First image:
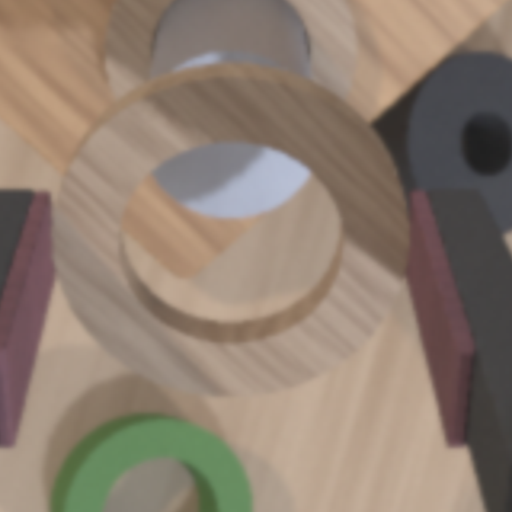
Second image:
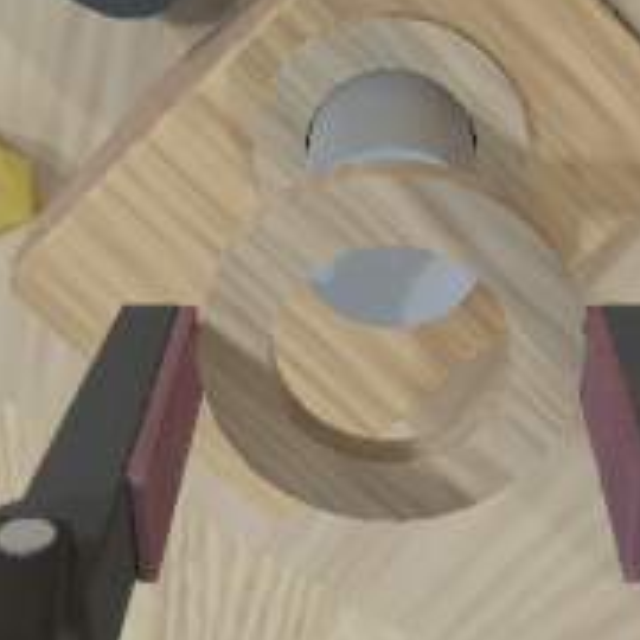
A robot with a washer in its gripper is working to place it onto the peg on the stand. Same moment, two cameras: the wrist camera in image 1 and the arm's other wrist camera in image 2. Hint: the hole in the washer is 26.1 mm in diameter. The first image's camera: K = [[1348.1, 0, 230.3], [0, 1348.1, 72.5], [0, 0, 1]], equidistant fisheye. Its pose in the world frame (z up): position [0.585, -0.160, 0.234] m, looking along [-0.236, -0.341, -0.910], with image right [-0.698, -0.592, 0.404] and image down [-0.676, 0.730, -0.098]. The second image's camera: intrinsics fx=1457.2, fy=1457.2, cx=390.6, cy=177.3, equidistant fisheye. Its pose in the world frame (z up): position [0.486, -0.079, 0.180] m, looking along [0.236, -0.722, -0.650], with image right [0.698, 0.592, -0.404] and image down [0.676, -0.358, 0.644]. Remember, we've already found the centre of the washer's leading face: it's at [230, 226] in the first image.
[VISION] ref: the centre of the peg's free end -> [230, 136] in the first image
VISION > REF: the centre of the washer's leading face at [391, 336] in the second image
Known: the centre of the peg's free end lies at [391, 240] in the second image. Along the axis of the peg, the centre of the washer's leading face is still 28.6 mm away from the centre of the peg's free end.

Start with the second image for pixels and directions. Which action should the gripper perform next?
It's lined up and straight, so push it straight on.
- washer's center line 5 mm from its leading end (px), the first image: [230, 245]
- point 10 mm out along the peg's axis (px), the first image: [230, 165]
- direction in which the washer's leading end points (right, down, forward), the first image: [0.00, -0.33, 0.94]
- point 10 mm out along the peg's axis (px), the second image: [391, 271]
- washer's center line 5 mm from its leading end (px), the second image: [391, 357]
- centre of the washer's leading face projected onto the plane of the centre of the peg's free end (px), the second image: [391, 240]
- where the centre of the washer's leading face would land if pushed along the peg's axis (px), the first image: [230, 136]
